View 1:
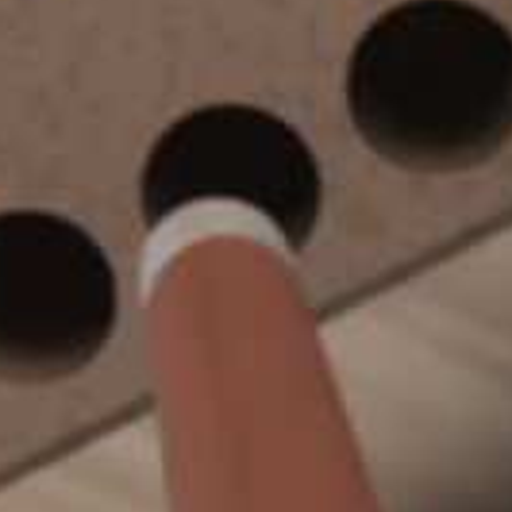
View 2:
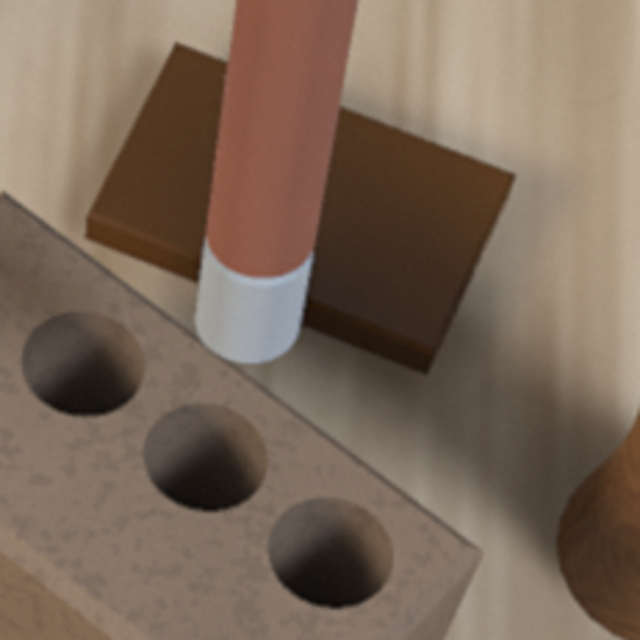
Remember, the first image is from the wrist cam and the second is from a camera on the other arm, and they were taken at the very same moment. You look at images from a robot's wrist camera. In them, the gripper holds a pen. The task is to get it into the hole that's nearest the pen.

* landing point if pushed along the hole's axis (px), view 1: (235, 210)
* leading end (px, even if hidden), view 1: (215, 270)
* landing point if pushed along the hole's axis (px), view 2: (216, 450)
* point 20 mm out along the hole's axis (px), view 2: (232, 347)
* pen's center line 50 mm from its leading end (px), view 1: (263, 474)
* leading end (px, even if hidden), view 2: (246, 329)

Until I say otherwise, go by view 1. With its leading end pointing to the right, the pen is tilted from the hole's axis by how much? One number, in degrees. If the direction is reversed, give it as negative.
-6.7
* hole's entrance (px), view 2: (205, 457)
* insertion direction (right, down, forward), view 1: [-0.04, -0.16, 0.99]

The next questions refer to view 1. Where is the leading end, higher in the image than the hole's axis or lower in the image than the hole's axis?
lower

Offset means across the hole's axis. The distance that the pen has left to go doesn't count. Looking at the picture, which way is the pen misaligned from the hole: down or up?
Down
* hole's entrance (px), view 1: (231, 192)
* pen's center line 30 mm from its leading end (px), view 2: (282, 94)
